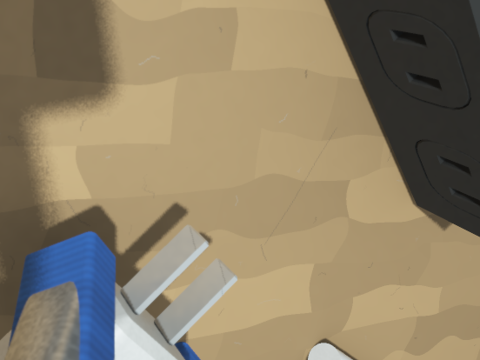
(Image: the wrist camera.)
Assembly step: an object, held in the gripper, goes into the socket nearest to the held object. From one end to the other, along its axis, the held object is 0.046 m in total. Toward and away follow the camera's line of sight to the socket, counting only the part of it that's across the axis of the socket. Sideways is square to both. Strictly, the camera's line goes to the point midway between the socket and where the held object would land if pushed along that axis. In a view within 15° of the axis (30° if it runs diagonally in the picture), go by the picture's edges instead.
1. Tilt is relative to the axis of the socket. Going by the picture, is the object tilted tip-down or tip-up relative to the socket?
tip-up
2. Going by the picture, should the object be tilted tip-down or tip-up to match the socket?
tip-down
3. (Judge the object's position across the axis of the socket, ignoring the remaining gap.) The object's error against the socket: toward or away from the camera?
Toward
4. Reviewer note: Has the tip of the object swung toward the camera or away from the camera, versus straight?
The tip has swung 2° toward the camera.
